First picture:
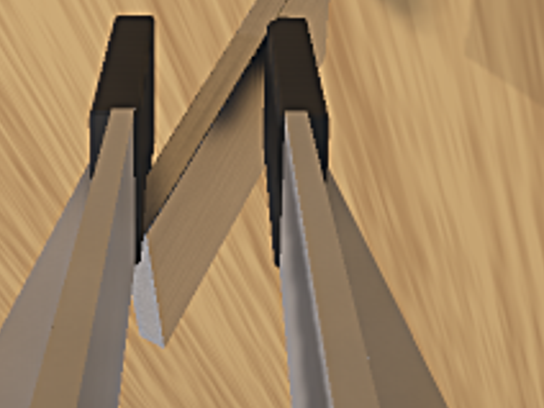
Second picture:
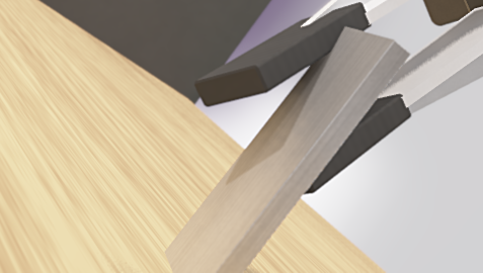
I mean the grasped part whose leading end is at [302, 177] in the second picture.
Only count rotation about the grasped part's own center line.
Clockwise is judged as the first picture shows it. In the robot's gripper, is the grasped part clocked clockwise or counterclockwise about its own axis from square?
clockwise
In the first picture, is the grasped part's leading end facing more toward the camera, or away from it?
away
